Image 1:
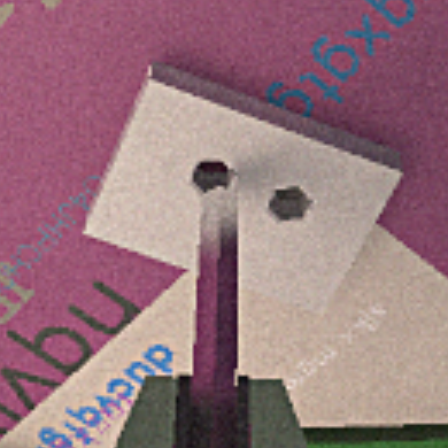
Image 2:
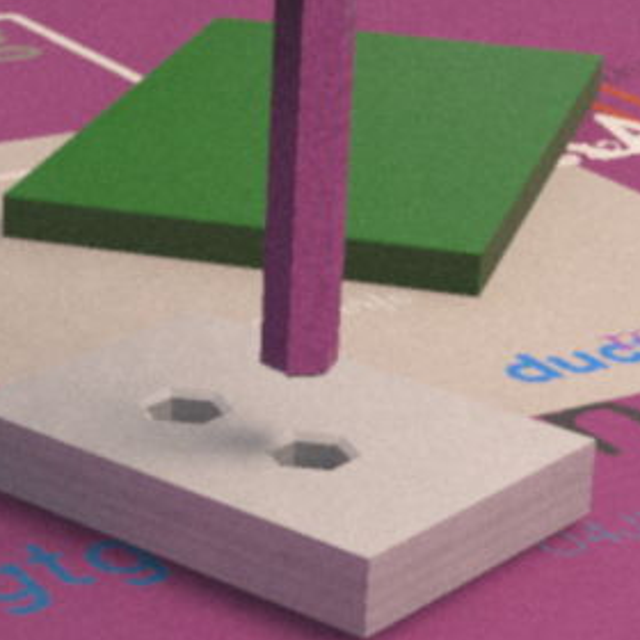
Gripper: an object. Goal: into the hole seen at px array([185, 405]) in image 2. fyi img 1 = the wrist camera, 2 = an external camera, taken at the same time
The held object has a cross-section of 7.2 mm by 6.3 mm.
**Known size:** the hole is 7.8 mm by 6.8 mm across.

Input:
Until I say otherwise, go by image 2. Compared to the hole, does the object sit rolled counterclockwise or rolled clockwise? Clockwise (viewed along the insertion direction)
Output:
Counterclockwise
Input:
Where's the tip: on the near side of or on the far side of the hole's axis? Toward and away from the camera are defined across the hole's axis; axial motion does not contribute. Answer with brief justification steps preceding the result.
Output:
Image 2: tip at [298, 365], hole at [185, 405]
Image 1: tip at [219, 202], hole at [290, 206]
Let g be the gap along the axis, d the offset away from image 2's camera, and s the offset to the right in image 2
s ≈ 10.3 mm
In image 2 it looks 3.9 mm out along the axis: 0.92 g + 0.39 d - 0.01 s = 3.9
In image 1 it looks -1.3 mm out along the axis: 0.55 g + 0.82 d + 0.18 s = -1.3
Solving: g = 8.4 mm, d = -9.5 mm
So: Near side
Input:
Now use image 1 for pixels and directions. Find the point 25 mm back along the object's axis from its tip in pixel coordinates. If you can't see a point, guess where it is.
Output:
[217, 289]
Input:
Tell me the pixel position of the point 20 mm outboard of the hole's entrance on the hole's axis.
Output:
[293, 271]
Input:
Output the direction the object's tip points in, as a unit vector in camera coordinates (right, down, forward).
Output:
[0.01, -0.44, 0.90]
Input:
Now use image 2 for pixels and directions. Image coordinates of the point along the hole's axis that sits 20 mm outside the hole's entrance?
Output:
[191, 204]
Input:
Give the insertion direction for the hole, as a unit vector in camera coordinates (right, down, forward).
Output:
[-0.02, 0.93, 0.37]
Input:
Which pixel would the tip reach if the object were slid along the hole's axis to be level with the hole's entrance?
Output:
[294, 449]
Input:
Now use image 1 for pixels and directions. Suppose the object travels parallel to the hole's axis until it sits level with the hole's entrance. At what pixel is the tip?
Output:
[220, 177]
